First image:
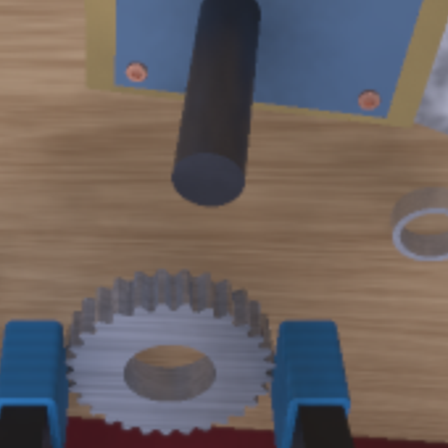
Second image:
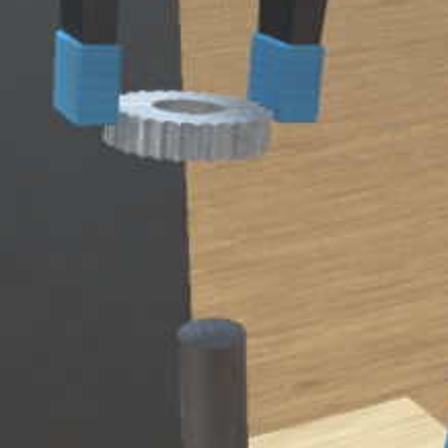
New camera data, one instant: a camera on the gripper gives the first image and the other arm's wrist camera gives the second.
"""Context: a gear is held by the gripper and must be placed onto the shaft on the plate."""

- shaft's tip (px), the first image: (208, 180)
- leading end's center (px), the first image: (169, 339)
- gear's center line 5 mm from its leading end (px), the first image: (169, 364)
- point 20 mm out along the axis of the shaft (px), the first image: (197, 259)
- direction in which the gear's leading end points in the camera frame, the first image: [0.00, -0.70, 0.71]
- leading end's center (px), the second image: (186, 142)
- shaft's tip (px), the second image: (211, 332)
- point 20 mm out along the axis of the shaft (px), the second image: (208, 243)
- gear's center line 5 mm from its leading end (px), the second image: (188, 116)
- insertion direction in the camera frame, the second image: [0.06, 0.91, 0.41]
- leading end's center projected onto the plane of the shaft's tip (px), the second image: (193, 327)
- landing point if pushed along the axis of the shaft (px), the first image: (194, 165)
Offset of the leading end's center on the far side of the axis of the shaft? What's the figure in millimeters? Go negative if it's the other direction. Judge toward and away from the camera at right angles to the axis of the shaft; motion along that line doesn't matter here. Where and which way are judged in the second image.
2.5
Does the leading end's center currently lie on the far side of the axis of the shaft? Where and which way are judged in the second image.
yes
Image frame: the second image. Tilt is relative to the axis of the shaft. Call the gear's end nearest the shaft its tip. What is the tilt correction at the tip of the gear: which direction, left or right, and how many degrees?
Right, 6°
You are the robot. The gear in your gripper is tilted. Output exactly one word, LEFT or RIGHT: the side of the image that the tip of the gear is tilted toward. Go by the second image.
LEFT
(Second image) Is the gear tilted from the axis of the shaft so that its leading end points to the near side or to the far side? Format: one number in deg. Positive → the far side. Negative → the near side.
-6
